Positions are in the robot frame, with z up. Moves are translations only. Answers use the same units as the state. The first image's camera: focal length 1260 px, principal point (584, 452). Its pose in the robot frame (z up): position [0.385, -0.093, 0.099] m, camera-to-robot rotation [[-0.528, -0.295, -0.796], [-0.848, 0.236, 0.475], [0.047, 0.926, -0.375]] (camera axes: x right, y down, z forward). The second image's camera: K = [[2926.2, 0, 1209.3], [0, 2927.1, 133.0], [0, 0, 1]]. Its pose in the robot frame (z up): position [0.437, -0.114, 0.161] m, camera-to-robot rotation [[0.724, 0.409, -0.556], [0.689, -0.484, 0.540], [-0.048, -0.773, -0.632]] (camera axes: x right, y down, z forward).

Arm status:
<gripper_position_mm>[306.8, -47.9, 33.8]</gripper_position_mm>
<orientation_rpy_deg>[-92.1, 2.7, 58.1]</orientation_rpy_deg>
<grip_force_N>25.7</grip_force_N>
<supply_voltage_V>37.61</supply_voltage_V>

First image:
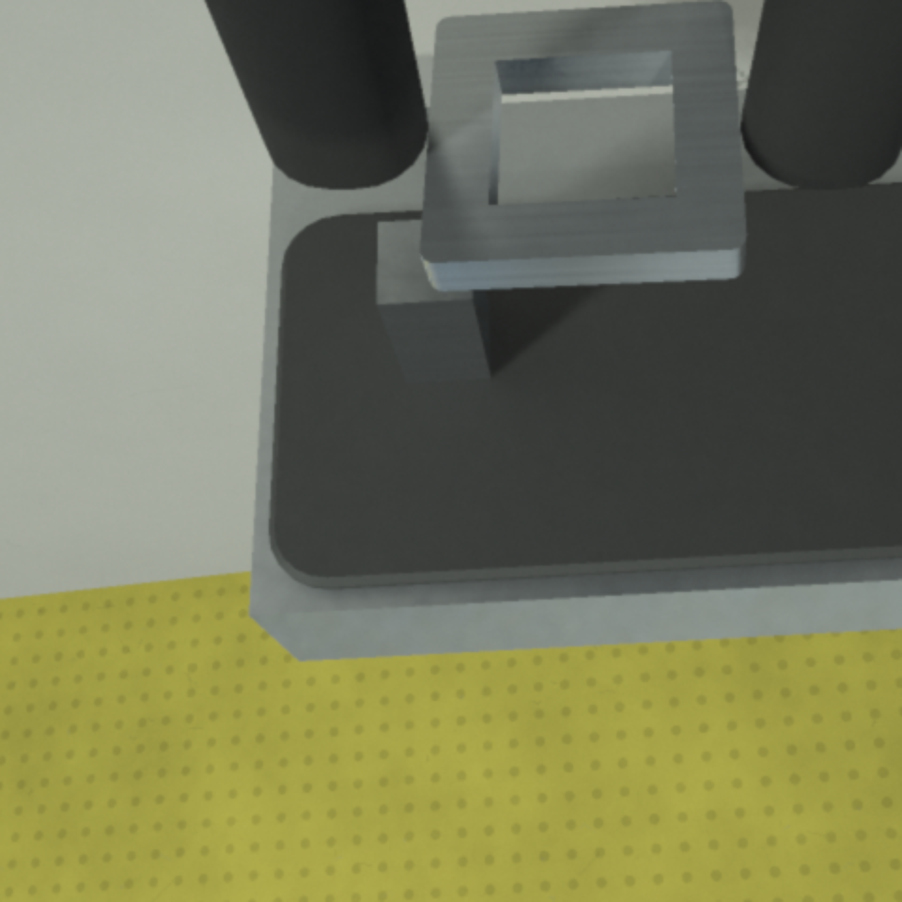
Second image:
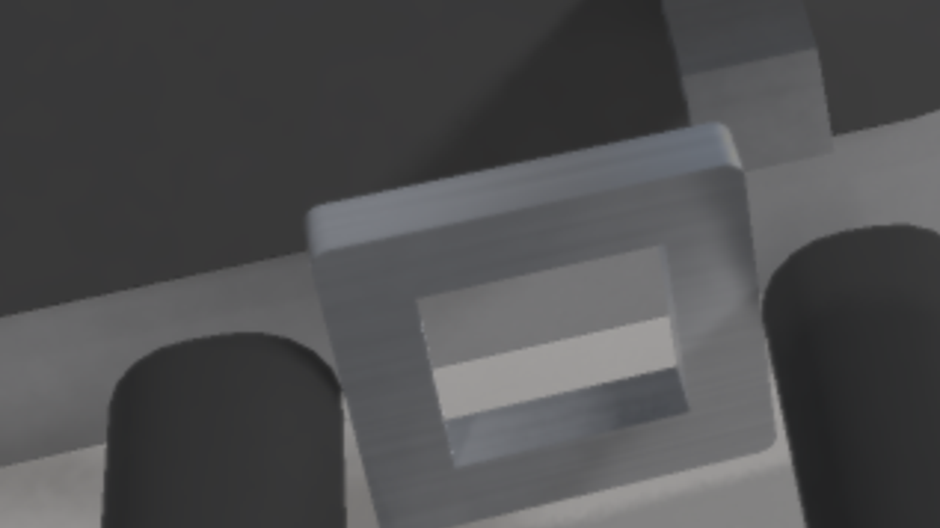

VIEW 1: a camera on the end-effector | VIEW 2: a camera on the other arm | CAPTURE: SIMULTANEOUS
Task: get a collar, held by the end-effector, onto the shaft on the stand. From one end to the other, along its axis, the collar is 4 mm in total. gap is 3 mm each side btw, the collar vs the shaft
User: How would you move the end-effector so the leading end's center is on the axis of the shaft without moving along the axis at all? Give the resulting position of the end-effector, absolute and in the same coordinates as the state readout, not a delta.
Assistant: [315.1, -33.6, 33.4]
